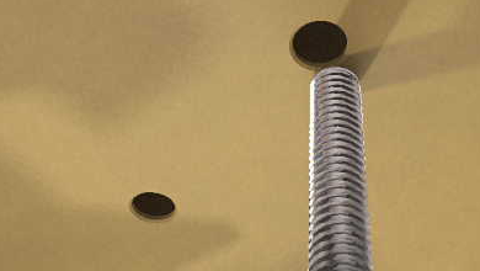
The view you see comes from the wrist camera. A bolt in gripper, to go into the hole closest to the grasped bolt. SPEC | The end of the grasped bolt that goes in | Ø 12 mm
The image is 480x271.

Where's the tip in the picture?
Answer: (335, 85)
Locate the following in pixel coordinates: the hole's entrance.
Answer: (320, 46)
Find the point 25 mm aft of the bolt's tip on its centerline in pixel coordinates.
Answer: (337, 157)
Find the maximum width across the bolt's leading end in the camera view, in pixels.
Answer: 48
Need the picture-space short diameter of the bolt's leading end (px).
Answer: 39
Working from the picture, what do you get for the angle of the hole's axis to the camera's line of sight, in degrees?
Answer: 36
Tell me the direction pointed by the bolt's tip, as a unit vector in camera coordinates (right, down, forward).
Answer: [0.01, -0.73, 0.68]
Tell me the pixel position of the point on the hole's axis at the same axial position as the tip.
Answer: (320, 52)
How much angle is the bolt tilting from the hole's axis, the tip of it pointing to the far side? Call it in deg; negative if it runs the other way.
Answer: 2
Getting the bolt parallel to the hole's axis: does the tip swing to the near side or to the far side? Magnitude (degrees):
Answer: 2° to the near side
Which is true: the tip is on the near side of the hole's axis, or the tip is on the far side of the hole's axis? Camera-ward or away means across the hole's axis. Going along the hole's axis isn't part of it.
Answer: Far side
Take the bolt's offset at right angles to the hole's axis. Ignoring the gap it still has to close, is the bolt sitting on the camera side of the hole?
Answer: No
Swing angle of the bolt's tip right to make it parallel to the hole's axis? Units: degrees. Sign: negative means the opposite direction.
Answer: -1
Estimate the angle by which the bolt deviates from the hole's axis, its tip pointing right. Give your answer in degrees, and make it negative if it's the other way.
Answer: 1
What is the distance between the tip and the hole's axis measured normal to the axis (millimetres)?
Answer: 10
